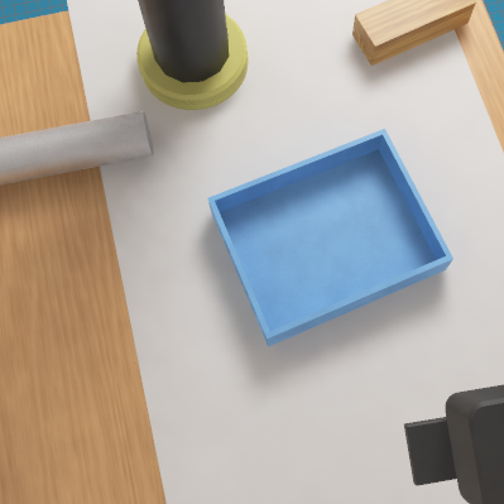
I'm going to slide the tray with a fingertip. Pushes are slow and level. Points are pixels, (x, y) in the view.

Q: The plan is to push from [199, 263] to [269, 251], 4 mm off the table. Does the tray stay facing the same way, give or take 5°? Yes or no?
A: Yes
